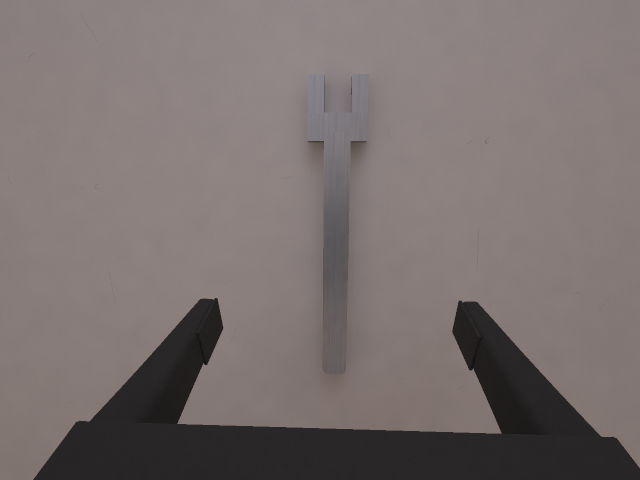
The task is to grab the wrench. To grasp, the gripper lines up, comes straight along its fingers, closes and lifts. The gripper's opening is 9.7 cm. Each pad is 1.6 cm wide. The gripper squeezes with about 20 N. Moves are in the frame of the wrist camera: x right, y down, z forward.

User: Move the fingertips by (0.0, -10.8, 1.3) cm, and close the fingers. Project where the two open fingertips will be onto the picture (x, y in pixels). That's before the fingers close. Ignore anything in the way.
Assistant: (230, 71) and (444, 66)

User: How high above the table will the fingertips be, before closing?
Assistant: 3.0 cm

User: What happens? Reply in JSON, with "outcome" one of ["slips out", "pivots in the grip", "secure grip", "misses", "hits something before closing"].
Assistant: {"outcome": "misses"}

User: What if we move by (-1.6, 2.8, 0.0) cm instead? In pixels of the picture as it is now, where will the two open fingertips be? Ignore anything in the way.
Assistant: (182, 380) and (415, 385)
